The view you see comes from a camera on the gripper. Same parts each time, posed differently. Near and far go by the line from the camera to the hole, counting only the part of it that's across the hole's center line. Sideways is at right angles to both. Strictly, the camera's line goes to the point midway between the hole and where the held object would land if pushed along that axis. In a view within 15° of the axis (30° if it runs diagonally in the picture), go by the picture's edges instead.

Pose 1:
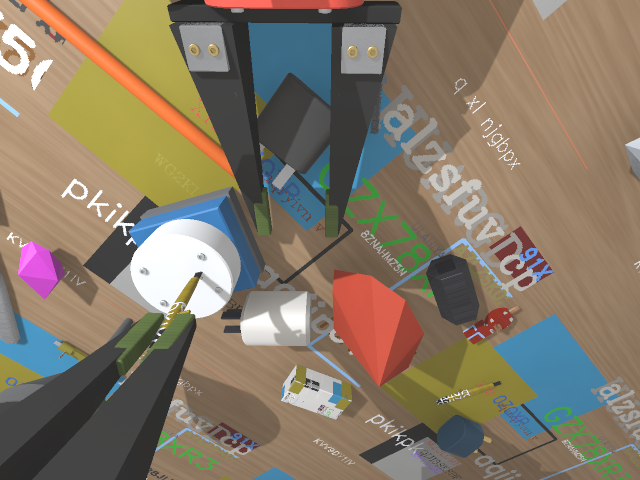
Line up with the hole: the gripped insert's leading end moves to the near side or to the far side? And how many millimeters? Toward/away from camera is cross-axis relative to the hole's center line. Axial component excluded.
0.0 mm
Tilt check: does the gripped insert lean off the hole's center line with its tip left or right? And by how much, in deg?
0 degrees
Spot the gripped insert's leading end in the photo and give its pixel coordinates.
(198, 273)
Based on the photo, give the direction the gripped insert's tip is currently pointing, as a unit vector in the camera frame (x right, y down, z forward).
[0.01, -0.47, 0.88]
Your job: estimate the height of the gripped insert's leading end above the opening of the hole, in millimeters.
0.2

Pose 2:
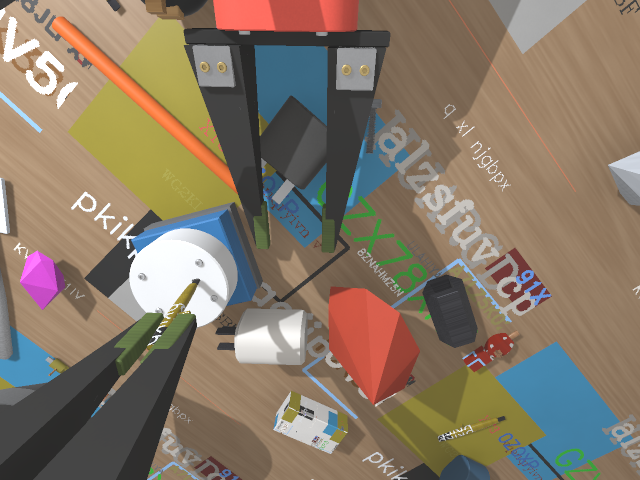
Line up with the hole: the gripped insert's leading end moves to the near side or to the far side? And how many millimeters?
1.1 mm to the far side
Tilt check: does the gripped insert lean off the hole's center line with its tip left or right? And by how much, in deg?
3 degrees left
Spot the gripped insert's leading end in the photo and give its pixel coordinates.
(196, 280)
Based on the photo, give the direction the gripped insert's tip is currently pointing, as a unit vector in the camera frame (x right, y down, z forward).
[-0.03, -0.36, 0.93]
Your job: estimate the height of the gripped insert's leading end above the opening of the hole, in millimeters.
1.3

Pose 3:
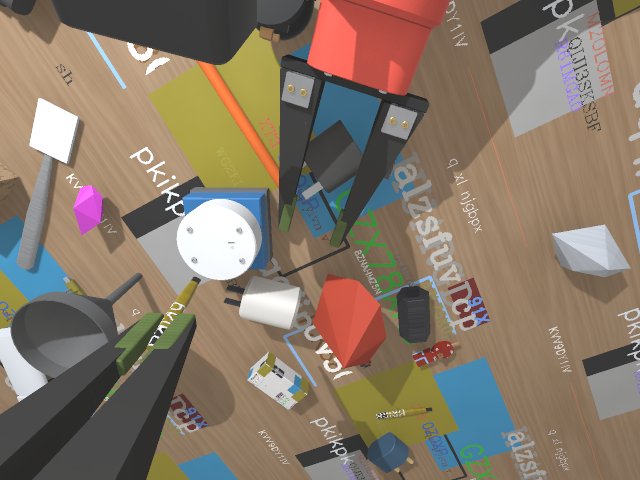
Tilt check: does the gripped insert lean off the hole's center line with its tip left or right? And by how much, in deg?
3 degrees left
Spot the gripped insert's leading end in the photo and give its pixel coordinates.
(197, 278)
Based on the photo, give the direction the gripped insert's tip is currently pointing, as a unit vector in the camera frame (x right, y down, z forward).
[-0.02, -0.39, 0.92]
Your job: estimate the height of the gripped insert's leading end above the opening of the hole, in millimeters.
54.8

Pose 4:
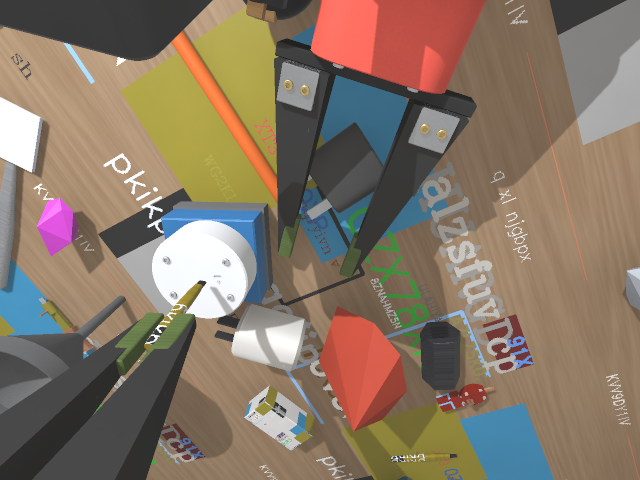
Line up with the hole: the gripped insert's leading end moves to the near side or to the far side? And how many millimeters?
4.3 mm to the near side
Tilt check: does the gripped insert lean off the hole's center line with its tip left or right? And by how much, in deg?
0 degrees
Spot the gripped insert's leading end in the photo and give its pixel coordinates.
(202, 281)
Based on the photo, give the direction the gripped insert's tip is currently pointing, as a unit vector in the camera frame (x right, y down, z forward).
[0.05, -0.35, 0.94]
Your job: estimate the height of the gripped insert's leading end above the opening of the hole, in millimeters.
5.6

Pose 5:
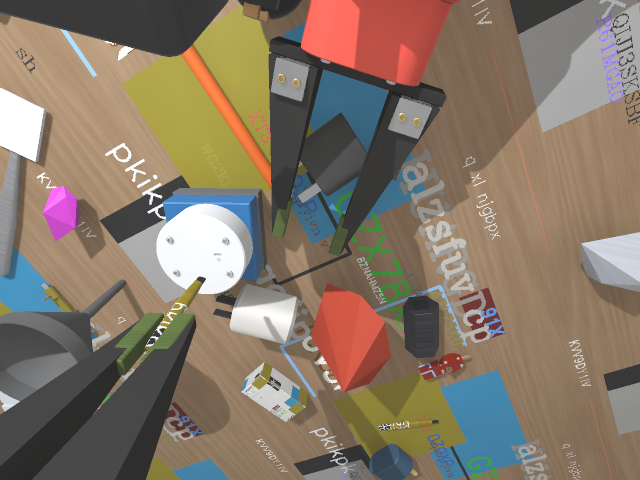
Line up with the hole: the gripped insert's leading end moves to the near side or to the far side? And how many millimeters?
1.2 mm to the near side
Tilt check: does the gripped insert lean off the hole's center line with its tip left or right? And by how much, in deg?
0 degrees
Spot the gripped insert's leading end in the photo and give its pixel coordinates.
(202, 277)
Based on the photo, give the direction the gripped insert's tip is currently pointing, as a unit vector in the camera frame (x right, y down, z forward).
[0.05, -0.40, 0.91]
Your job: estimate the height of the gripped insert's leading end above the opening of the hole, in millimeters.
26.7

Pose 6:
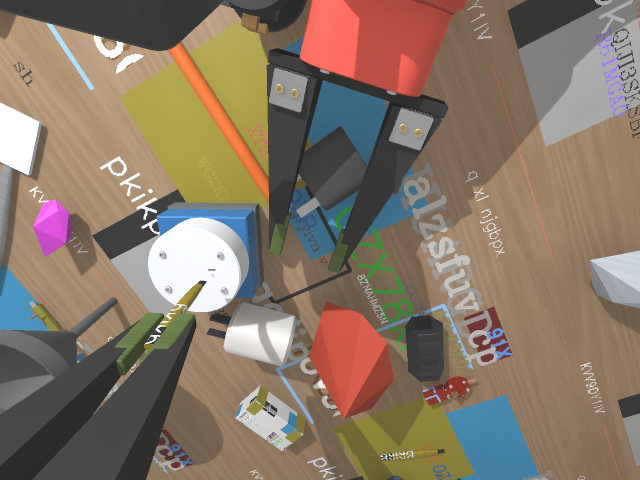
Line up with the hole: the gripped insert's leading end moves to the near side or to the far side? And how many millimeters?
0.0 mm
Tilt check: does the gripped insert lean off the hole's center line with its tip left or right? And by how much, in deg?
0 degrees
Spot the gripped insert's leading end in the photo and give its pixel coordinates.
(202, 281)
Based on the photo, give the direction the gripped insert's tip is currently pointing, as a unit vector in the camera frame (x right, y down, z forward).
[0.05, -0.35, 0.94]
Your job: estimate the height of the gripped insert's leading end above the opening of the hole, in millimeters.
14.8

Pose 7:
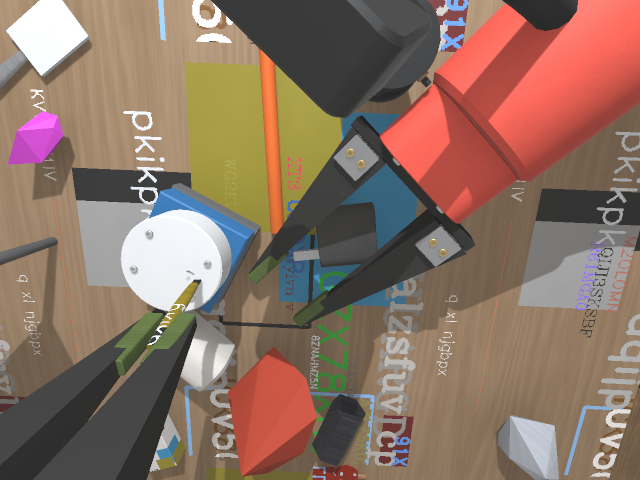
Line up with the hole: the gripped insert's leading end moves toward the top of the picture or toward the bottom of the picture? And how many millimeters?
3.7 mm up
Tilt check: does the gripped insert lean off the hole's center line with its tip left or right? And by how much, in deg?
2 degrees left
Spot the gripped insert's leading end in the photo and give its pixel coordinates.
(197, 279)
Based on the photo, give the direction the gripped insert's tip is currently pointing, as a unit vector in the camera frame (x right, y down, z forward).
[-0.02, -0.37, 0.93]
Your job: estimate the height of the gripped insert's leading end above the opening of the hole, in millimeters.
1.0
